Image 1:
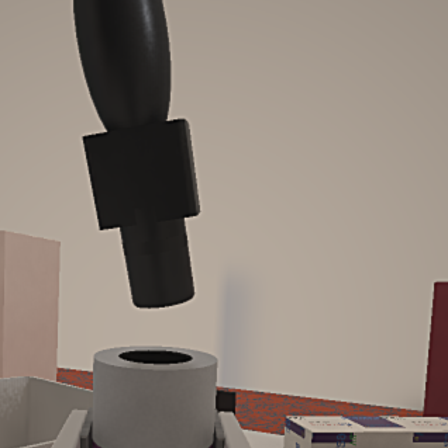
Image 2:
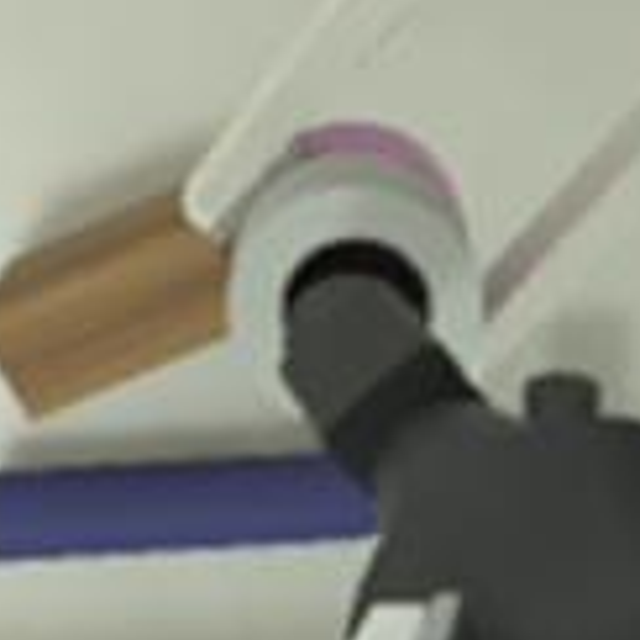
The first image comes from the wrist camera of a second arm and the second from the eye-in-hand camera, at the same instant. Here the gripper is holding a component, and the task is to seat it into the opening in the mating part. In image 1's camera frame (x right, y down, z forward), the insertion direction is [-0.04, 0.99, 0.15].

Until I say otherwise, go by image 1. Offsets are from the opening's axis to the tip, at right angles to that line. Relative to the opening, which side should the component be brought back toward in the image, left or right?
Left
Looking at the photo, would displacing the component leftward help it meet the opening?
Yes
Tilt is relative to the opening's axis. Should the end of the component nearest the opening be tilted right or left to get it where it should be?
left
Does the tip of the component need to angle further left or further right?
Further left
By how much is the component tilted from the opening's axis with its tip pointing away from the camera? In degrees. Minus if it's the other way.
8
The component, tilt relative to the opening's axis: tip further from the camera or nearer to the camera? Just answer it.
Further
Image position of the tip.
(164, 300)
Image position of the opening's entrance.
(155, 356)
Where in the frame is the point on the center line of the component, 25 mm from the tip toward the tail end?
(144, 177)
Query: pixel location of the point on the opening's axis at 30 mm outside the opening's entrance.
(160, 213)
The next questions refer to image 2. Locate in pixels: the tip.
(347, 336)
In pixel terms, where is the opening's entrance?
(356, 310)
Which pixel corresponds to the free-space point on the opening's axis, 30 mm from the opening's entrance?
(359, 406)
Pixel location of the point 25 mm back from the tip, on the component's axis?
(415, 426)
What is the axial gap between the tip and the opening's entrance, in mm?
12.1
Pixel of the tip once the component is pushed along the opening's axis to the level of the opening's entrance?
(347, 301)
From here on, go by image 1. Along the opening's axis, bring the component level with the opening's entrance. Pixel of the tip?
(162, 356)
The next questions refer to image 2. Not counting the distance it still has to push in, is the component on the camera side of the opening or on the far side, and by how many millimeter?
On the camera side, 1.0 mm.
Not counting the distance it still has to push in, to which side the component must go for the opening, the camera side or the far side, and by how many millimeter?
To the far side, 1.0 mm.
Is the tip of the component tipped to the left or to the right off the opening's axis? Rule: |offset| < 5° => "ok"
Left
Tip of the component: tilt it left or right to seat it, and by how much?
Right by 13°
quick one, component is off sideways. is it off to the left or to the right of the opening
to the left
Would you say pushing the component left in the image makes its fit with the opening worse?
Yes
